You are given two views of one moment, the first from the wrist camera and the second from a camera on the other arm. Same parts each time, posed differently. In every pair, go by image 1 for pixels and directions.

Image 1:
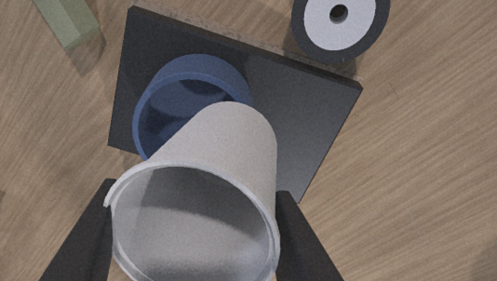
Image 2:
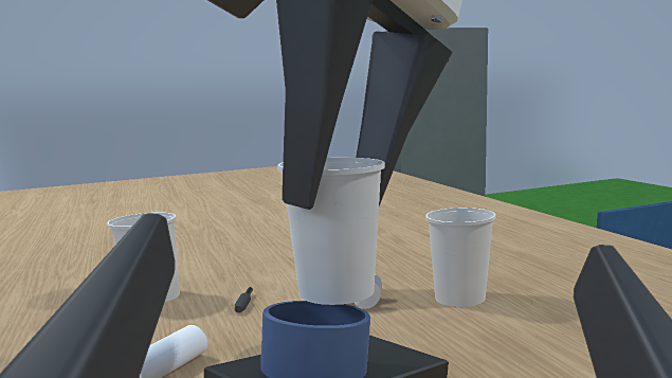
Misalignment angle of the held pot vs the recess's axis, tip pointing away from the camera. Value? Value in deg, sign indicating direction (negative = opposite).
0
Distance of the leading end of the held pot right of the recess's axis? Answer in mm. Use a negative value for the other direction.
+14.4
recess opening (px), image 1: (192, 135)
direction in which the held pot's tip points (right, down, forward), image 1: [0.25, -0.56, 0.79]

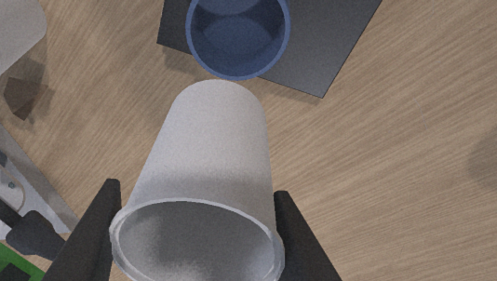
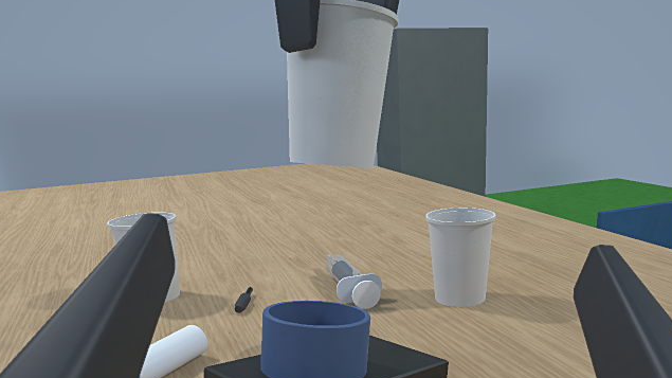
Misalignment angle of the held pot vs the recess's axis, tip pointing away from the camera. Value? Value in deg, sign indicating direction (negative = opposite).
0
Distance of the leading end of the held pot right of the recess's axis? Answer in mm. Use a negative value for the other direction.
-1.9
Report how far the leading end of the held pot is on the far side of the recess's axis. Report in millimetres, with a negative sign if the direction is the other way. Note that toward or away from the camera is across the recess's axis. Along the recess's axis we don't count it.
+4.5
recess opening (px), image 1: (236, 32)
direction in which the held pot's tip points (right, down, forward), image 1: [0.14, -0.76, 0.64]

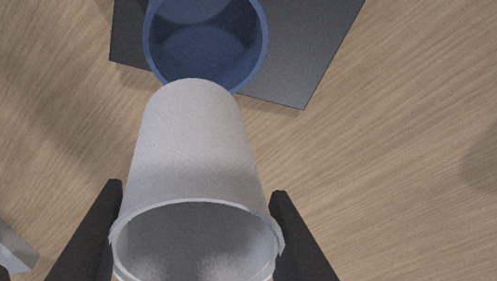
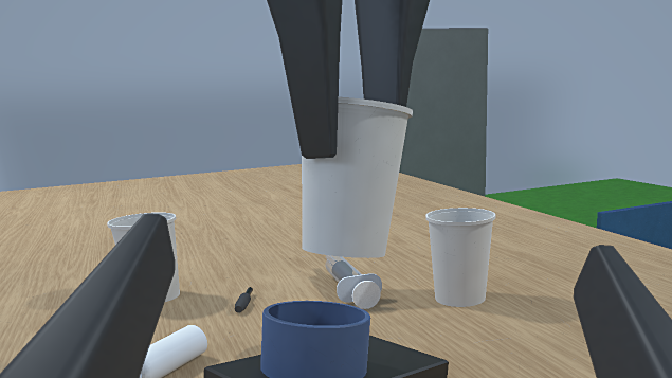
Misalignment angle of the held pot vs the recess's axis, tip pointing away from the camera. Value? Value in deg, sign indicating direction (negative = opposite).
0
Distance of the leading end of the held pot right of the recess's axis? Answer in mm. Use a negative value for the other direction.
-4.5
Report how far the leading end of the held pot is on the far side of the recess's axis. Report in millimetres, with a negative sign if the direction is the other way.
+13.8
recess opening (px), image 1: (205, 44)
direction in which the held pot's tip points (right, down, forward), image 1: [-0.02, -0.77, 0.64]

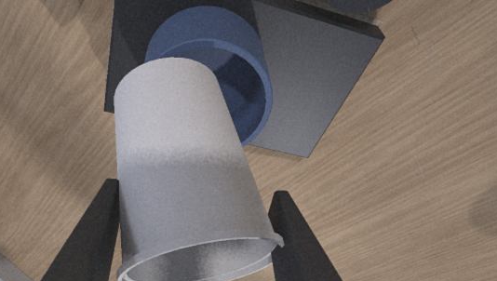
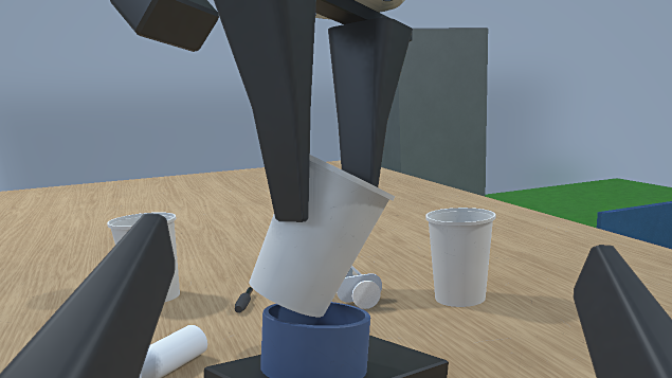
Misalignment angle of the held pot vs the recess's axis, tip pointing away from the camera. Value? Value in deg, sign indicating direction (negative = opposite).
-18
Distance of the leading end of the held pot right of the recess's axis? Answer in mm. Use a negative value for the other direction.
-12.8
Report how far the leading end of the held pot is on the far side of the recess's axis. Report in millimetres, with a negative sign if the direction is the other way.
-6.8
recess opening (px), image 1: (205, 106)
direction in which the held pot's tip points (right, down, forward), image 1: [-0.19, -0.91, 0.37]

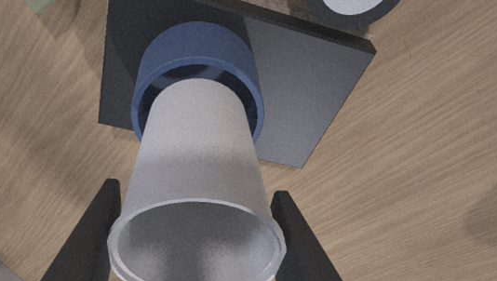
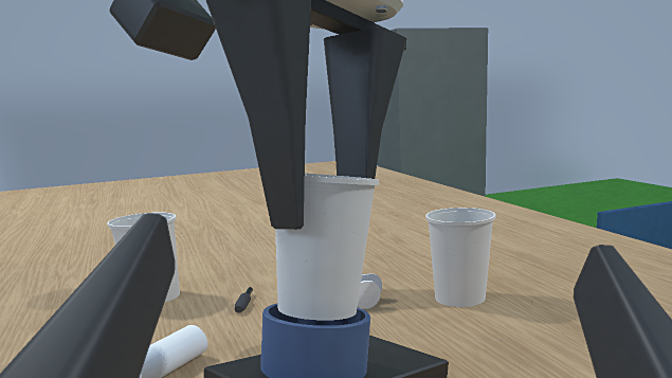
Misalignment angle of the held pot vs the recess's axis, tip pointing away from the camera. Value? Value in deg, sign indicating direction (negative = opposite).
0
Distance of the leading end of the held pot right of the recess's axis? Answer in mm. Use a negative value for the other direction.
0.0
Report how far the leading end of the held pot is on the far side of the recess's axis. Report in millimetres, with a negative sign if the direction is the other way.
0.0
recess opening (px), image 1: (197, 121)
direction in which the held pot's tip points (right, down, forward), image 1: [0.01, -0.77, 0.64]
